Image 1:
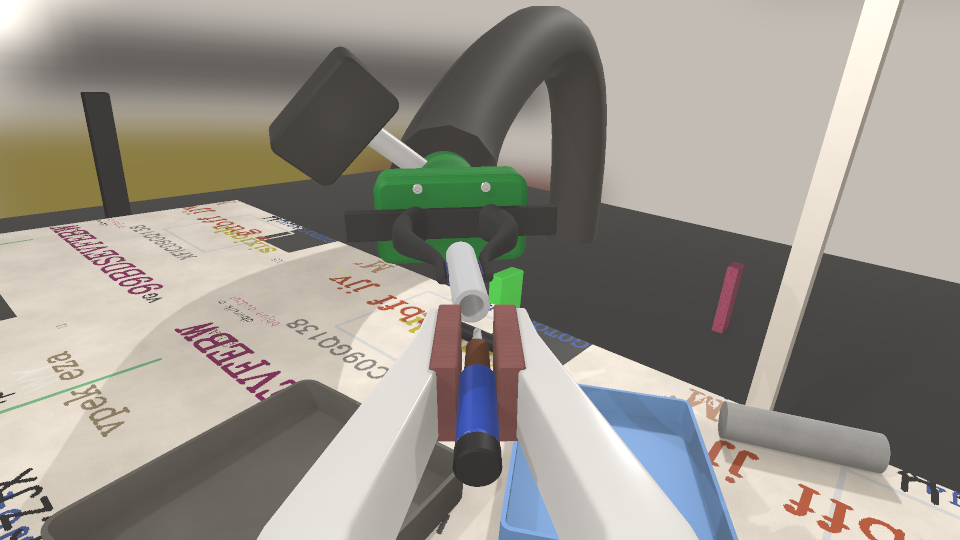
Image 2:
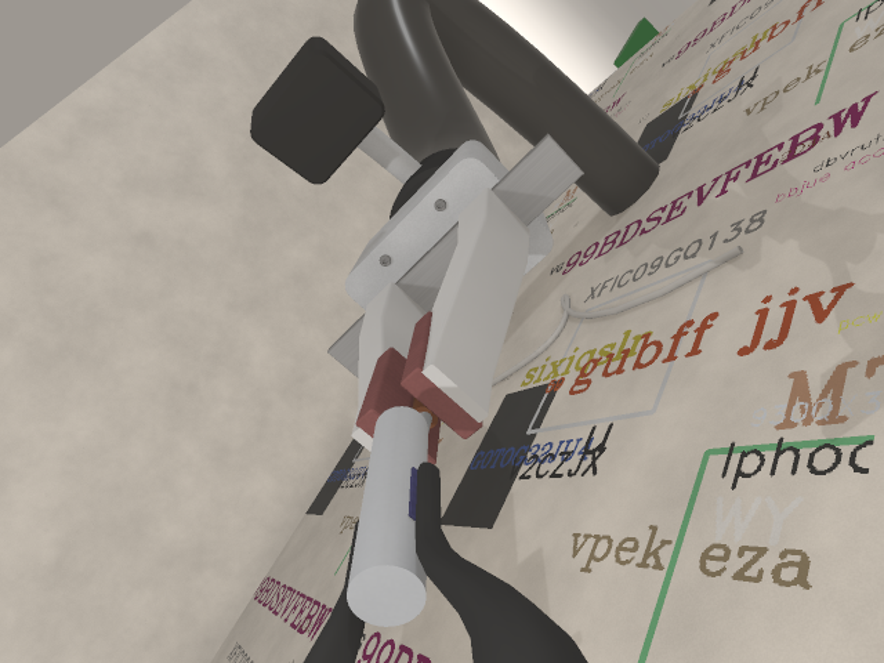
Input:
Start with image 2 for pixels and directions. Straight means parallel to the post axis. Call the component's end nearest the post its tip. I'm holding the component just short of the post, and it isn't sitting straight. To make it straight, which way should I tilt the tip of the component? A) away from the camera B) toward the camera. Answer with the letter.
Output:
B

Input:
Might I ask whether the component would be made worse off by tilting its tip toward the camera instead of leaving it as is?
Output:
No

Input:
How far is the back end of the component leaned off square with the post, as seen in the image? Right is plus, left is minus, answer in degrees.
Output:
3.7°

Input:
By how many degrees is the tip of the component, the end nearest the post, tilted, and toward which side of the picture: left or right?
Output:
3.7° to the left

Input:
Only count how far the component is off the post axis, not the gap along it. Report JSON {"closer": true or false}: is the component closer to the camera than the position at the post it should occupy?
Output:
{"closer": true}

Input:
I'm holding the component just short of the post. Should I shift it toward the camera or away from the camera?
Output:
I should shift it away from the camera.

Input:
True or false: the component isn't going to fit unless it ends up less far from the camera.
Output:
False

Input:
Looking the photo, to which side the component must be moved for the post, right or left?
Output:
Right

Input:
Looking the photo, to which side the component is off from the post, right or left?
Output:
Left
